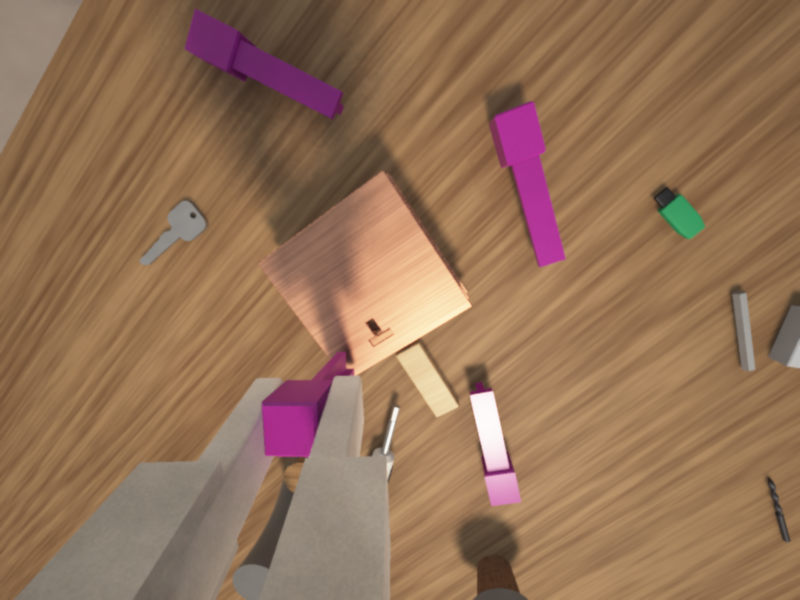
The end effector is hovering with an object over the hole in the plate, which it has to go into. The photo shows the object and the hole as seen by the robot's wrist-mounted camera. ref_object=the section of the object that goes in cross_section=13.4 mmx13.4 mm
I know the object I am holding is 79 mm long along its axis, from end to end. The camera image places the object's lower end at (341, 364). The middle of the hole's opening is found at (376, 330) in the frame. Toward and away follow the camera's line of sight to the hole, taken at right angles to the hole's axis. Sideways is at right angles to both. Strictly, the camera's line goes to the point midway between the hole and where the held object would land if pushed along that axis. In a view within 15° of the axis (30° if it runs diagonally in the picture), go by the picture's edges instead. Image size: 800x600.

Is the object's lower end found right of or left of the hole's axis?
left

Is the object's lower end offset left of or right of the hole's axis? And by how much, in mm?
9 mm left
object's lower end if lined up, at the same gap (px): (374, 333)

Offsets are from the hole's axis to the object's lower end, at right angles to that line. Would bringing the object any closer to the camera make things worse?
No

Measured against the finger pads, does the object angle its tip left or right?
right

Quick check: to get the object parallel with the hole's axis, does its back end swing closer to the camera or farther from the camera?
farther

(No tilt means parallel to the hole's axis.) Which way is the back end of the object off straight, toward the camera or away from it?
Toward the camera, by 10°.
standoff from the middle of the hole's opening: 5 mm

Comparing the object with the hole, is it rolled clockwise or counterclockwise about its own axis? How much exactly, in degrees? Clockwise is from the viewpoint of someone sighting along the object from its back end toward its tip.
32 degrees clockwise
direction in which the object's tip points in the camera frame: [0.07, -0.09, 0.99]
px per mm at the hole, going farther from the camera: 1.7
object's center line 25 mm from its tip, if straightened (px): (329, 387)
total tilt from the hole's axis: 10 degrees
